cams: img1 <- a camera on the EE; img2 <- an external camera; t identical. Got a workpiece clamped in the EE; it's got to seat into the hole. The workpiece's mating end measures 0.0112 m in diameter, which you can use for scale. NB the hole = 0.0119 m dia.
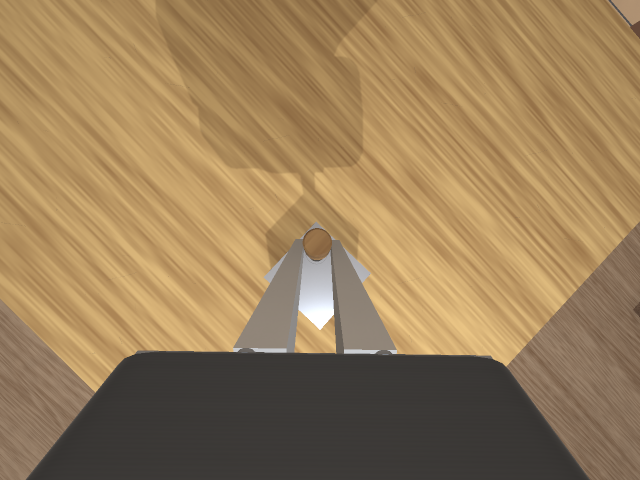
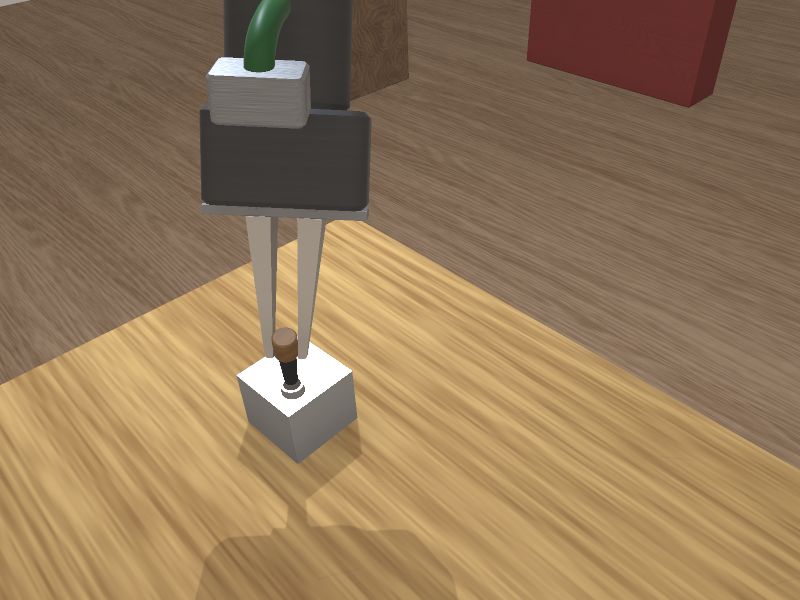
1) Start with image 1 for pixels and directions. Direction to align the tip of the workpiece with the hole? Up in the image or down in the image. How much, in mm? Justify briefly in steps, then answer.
Tip at (317, 253), hole at (316, 253)
Gap along the axis ≈ 4.3 mm
Pushed straight in, it lands at (316, 253)
Its miss has a component of 0.0 px up in the image
Scale that way ≈ 1.39 px/mm
Offset = 0.0 / 1.39 = 0.0 mm
=> 0.0 mm
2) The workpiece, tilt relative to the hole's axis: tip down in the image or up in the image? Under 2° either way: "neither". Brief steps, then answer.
Tip at (317, 253)
30 mm back along its center line: (317, 246)
If it were straight, that would be at (320, 256)
The difference has a component of 9.5 px up in the image
At about 1.7 px/mm, that's 9.5 / 1.7 = 5.6 mm
Its rear end leans asin(5.6 / 30) = 11° that way, so its tip points down in the image
=> Down
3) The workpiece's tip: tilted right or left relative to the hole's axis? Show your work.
Tip at (317, 253)
30 mm back along its center line: (317, 246)
If it were straight, that would be at (320, 256)
The difference has a component of 3.3 px left
At about 1.69 px/mm, that's 3.3 / 1.69 = 2.0 mm
Its rear end leans asin(2.0 / 30) = 4° that way, so its tip points right
=> Right
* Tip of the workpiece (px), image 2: (291, 379)
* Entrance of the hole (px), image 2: (292, 384)
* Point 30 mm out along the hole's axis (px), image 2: (285, 350)
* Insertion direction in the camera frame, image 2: [0.03, 0.78, 0.62]
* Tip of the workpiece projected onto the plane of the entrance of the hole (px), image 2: (292, 384)
